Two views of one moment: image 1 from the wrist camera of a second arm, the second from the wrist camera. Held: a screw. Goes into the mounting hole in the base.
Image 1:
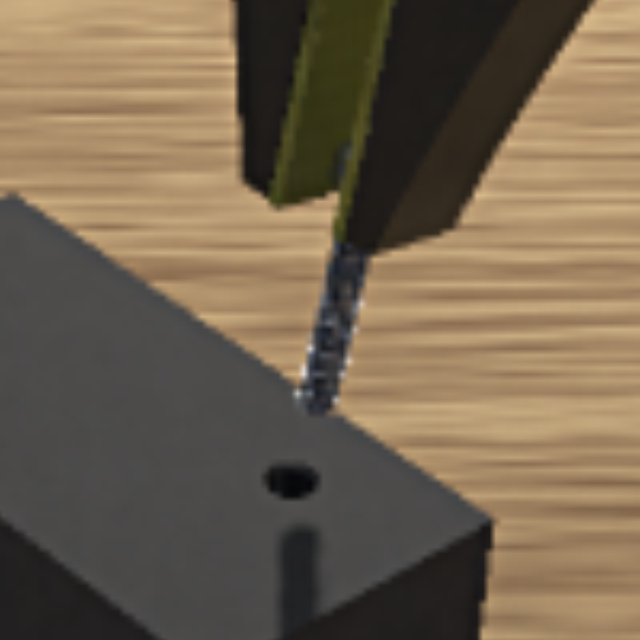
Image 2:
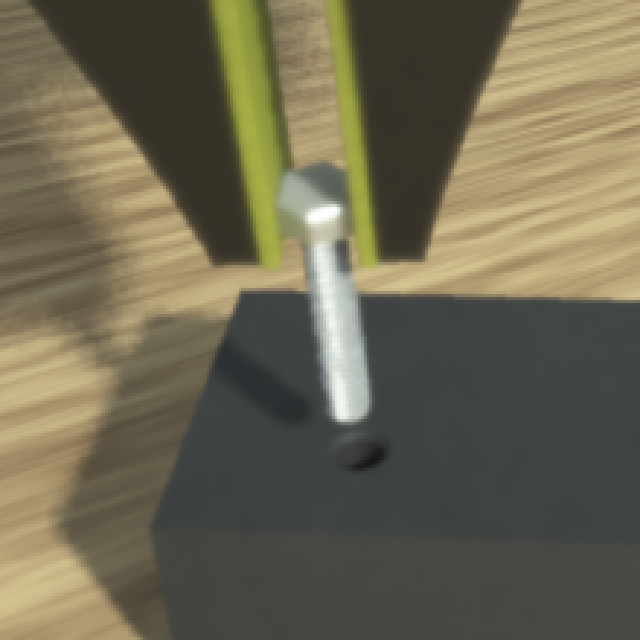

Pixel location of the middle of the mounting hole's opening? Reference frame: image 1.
(291, 480)

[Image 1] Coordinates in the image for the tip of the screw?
(315, 407)

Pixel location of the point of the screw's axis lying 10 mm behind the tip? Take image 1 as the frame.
(343, 285)

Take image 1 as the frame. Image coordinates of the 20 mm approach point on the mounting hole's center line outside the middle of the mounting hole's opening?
(308, 254)

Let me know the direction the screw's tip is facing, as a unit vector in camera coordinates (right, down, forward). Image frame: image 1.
[-0.21, 0.87, 0.45]

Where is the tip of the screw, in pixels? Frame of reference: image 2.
(348, 405)

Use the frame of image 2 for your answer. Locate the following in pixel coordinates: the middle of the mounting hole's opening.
(358, 450)

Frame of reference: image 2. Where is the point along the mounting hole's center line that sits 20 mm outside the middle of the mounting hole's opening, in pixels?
(334, 211)

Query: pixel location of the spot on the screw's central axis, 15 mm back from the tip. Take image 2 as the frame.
(325, 249)

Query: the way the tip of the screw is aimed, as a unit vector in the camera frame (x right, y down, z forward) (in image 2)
[0.00, 0.71, 0.71]

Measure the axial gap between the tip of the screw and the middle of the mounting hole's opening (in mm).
6

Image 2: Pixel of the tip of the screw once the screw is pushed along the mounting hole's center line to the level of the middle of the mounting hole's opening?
(355, 470)

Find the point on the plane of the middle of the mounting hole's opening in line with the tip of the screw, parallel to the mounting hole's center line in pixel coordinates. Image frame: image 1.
(311, 469)

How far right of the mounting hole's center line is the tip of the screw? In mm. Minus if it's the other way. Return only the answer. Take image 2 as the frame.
0

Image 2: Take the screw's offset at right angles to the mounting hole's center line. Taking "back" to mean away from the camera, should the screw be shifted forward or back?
back

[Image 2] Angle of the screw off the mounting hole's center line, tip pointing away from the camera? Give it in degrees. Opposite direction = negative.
11

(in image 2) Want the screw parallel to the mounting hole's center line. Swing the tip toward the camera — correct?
yes
